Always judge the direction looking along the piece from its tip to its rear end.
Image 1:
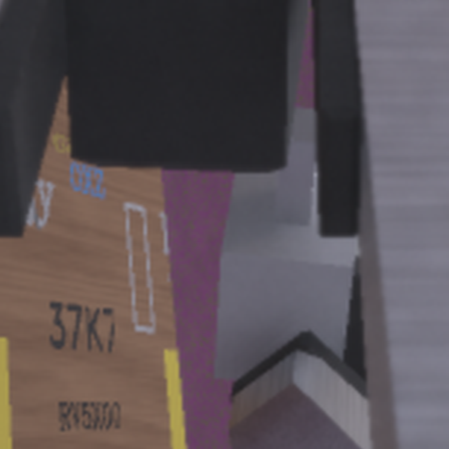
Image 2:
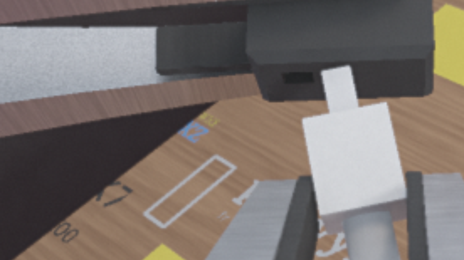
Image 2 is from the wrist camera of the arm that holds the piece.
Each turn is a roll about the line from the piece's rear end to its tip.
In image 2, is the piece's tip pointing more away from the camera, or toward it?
away
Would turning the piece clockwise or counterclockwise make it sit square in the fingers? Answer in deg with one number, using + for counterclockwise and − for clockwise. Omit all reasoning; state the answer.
0
